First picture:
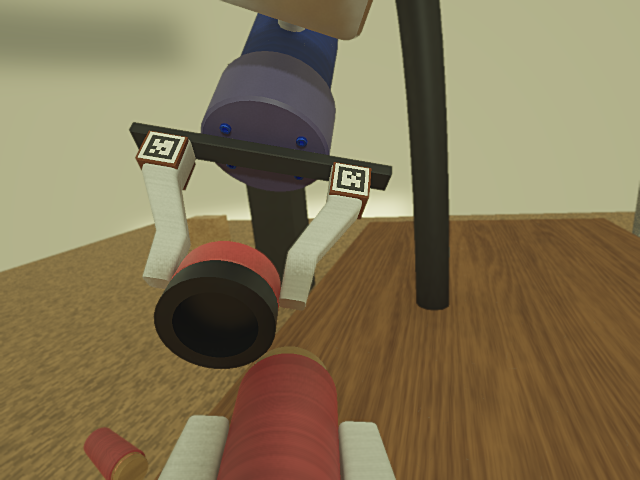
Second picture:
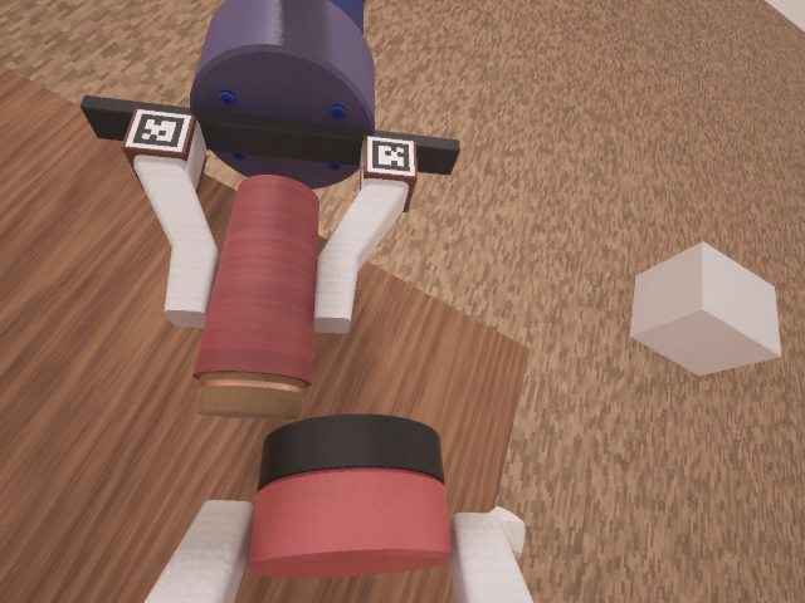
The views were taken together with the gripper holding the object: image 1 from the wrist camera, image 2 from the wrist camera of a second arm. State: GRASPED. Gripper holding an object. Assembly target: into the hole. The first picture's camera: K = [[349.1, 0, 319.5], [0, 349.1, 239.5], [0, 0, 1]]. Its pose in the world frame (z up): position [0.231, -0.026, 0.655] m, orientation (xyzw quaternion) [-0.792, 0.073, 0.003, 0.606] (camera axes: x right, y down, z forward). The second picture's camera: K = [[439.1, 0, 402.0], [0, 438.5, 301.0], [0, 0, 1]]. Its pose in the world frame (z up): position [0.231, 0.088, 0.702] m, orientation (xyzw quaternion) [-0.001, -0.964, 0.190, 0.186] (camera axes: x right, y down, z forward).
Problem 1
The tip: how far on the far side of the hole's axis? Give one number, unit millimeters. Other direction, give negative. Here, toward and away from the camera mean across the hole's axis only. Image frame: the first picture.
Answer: 7.8
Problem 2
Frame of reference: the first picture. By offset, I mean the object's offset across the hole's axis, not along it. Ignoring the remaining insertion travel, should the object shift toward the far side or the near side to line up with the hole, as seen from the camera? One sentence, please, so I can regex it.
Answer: It should shift toward the near side.
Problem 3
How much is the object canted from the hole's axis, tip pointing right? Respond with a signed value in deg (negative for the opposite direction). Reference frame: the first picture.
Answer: 4
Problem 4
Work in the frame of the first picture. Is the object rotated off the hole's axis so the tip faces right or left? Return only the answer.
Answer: Right
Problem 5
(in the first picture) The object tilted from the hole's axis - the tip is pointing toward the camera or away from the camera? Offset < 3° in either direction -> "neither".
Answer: Away
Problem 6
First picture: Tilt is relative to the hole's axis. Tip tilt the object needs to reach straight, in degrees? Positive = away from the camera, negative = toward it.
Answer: -16°
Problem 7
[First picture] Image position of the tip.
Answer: [289, 381]
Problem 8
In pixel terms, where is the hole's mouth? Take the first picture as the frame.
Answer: [215, 326]
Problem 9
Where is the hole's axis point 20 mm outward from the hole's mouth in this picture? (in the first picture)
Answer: [199, 375]
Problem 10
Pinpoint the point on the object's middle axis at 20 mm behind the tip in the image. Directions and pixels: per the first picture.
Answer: [285, 425]
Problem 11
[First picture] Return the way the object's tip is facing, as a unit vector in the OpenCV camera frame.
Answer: [-0.03, -0.19, 0.98]
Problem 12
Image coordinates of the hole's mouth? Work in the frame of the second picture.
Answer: [353, 446]
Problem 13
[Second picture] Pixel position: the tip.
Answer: [249, 415]
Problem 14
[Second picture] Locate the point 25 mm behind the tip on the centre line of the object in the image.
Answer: [262, 321]
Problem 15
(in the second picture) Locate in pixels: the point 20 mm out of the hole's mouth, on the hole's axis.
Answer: [354, 367]
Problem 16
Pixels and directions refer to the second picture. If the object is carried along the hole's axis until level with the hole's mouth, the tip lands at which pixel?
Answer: [242, 461]
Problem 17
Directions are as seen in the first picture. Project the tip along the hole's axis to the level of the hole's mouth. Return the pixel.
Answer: [290, 354]
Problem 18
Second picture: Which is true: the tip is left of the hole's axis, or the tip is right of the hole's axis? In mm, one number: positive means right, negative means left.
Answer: -25.0
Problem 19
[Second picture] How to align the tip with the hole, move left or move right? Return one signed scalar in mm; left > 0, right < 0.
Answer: -25.0
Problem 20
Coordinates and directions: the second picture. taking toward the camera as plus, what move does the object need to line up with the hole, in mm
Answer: +12.1 mm
